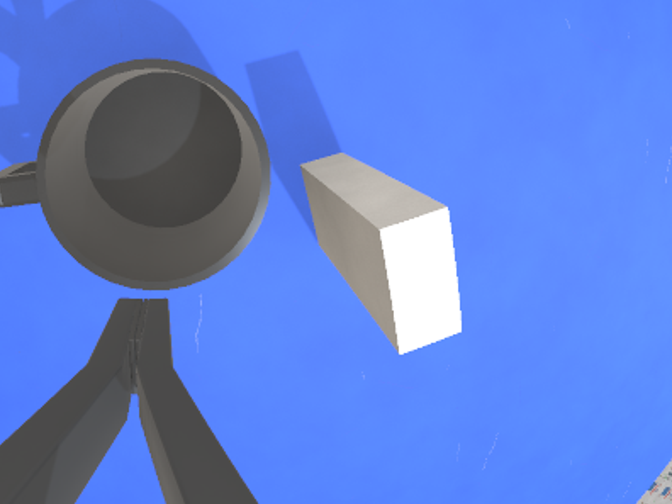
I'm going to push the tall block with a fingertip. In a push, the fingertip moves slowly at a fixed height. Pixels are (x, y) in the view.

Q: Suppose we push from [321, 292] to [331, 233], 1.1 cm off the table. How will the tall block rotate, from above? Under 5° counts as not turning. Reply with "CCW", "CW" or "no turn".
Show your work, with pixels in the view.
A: In the view, it goes mostly up.
The center of mass is at [366, 231]. Projected to the push's height, it's at [336, 204].
The push's line passes through the center of mass.
Pushing up, through the center of mass, slides it with almost no turn.
Answer: no turn
